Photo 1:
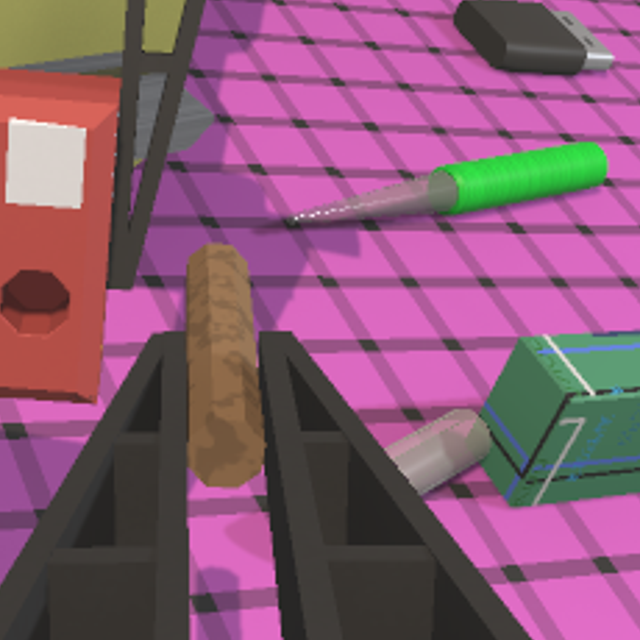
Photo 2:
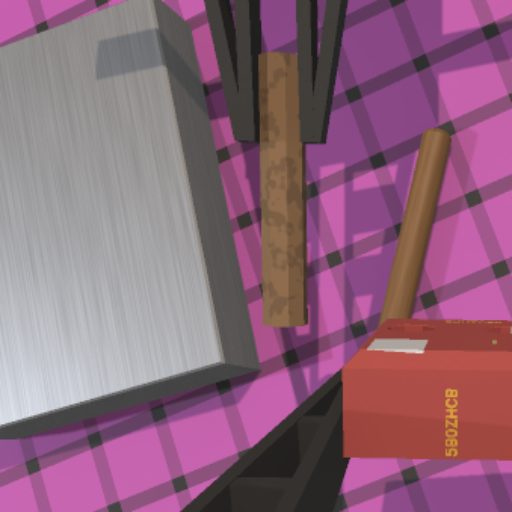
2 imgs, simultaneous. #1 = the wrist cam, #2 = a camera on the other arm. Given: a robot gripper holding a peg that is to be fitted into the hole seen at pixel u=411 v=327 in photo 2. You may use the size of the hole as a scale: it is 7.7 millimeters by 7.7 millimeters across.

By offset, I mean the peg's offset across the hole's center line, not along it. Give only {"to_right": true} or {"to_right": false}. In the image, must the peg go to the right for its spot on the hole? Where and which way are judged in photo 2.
{"to_right": true}
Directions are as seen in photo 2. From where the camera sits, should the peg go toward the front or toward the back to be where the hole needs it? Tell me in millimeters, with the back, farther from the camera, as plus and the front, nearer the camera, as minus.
+2 mm
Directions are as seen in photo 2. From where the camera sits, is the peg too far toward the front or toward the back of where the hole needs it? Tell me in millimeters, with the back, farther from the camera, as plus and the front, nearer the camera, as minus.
-2 mm
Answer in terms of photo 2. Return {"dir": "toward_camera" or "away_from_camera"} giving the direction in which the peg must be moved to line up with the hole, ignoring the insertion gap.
{"dir": "away_from_camera"}
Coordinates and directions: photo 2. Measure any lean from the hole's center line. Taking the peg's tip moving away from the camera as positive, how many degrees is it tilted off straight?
-3°
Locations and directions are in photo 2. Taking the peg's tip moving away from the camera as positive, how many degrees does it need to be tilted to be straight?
3°
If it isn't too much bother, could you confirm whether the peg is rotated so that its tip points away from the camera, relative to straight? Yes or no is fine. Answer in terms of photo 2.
No
